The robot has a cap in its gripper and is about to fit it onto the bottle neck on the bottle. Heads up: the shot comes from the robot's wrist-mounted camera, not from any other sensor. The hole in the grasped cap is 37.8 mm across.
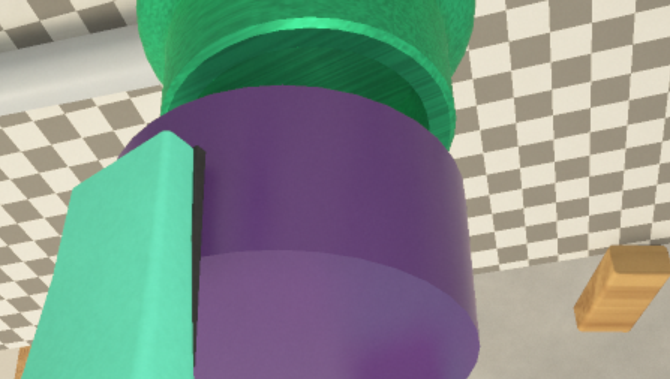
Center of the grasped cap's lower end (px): (286, 213)
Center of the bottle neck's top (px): (307, 142)
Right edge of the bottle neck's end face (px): (448, 140)
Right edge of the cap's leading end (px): (462, 214)
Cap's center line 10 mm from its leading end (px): (284, 284)
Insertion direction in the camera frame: [0.00, -0.88, 0.47]
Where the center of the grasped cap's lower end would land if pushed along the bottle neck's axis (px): (286, 149)
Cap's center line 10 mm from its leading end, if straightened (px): (286, 283)
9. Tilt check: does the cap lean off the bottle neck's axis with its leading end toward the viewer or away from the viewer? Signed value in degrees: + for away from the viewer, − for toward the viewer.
-0.7
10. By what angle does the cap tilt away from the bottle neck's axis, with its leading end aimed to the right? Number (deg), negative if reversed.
1.1
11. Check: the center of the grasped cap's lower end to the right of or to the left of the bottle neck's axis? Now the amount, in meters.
Left, 0.0027 m
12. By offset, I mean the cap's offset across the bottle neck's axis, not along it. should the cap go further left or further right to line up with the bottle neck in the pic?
further right
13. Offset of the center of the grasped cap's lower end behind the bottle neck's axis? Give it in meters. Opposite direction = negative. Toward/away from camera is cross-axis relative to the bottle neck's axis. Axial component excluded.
0.0012
